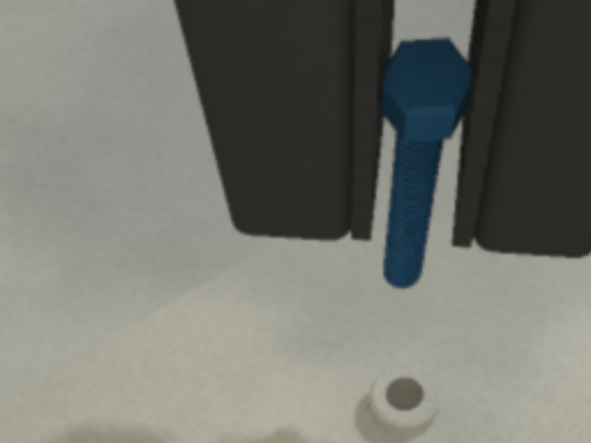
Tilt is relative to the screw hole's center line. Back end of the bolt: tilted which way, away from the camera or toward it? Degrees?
Toward the camera, 7°
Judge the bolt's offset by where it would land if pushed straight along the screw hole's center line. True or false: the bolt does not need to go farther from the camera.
True
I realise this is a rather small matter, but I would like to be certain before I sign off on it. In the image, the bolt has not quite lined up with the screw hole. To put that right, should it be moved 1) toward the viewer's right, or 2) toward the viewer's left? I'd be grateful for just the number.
1
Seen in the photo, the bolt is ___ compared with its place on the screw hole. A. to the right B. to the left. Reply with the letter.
B
